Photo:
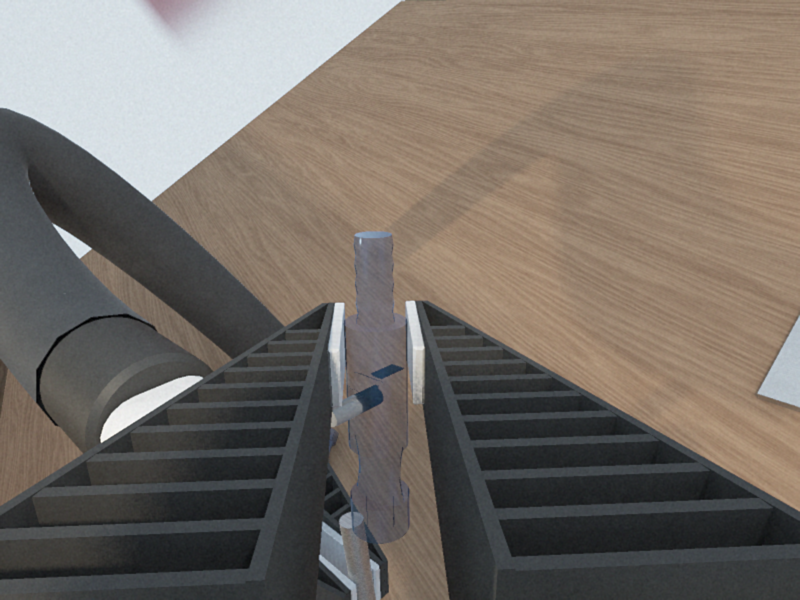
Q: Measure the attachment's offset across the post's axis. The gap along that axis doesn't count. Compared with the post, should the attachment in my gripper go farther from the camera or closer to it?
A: It should go farther from the camera.
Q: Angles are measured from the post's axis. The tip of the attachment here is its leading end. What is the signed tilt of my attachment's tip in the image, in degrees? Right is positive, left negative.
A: -6°
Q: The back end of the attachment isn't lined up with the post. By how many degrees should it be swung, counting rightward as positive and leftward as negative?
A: -6°
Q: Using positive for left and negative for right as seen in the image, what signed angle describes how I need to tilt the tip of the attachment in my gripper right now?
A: -6°
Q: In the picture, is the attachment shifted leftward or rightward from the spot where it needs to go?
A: It's shifted rightward.
